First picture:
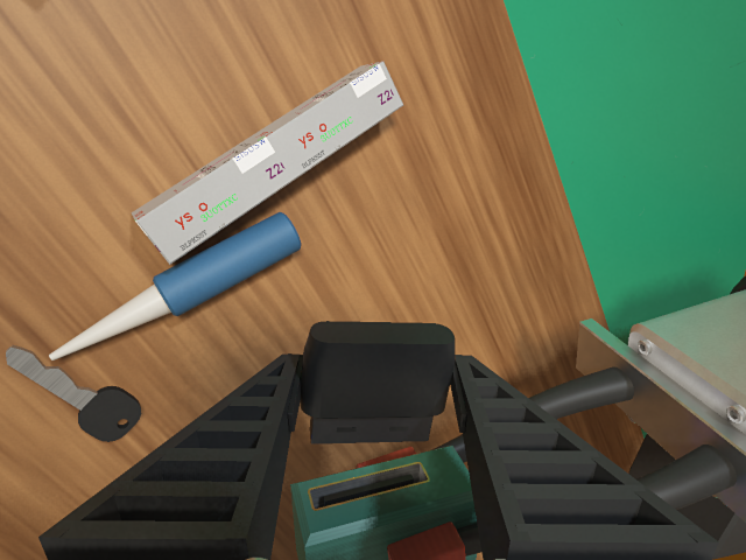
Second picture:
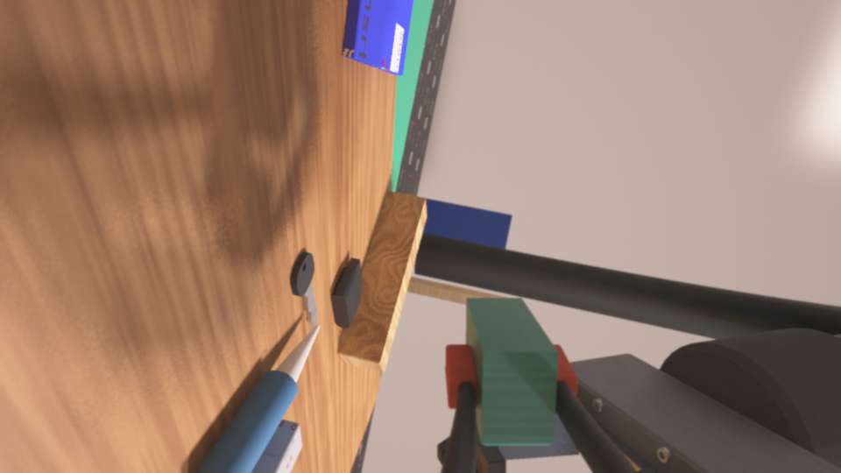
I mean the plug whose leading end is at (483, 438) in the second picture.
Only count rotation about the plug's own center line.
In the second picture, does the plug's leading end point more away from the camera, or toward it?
Toward

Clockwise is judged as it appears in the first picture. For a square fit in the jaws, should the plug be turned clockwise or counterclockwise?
Clockwise
